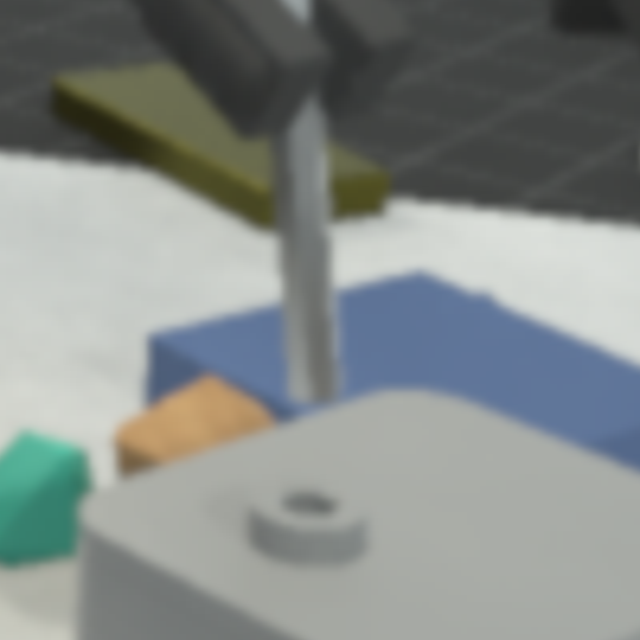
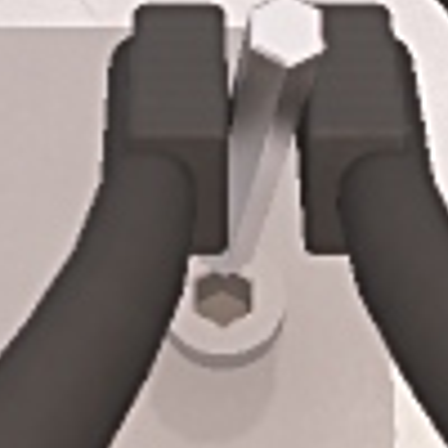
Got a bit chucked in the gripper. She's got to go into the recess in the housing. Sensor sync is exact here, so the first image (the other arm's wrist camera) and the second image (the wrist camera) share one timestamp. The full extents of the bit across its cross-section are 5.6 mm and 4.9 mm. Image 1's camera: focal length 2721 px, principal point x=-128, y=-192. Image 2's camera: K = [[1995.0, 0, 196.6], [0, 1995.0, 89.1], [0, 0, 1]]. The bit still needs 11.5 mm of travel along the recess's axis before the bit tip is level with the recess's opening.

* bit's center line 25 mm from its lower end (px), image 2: x=248, y=162
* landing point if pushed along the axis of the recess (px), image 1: x=309, y=502
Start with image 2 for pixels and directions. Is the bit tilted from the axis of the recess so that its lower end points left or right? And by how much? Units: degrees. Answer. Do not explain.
left, 4 degrees
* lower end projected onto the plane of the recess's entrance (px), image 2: x=222, y=294
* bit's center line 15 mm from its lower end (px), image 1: x=305, y=253
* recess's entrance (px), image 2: x=222, y=295
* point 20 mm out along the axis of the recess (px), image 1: x=321, y=316
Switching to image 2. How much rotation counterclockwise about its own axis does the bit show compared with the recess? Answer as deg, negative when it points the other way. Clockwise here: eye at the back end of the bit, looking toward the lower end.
0
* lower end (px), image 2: x=224, y=247
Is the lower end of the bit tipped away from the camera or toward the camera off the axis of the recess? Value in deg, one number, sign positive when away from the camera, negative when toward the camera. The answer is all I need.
7
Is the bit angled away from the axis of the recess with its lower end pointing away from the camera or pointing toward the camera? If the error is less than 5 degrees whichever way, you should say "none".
away
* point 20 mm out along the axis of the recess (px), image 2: x=225, y=210
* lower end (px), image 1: x=316, y=396
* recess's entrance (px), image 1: x=308, y=502
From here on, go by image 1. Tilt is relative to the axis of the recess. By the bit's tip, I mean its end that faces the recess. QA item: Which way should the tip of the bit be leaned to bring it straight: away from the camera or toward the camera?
The tip should be leaned 2° away from the camera.
